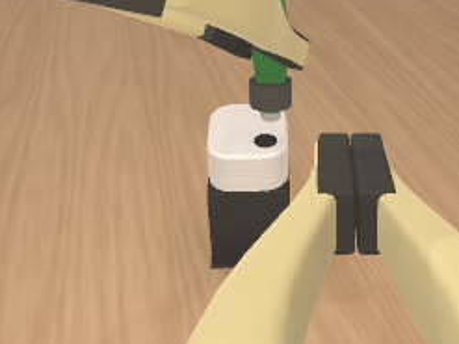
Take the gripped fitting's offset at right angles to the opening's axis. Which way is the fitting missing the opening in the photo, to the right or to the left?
It's missing it to the right.
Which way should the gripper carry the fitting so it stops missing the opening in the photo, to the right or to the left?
It should carry it to the left.
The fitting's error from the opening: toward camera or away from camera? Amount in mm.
Away from camera, 2 mm.
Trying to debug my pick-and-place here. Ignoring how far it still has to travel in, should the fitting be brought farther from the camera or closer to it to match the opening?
Closer
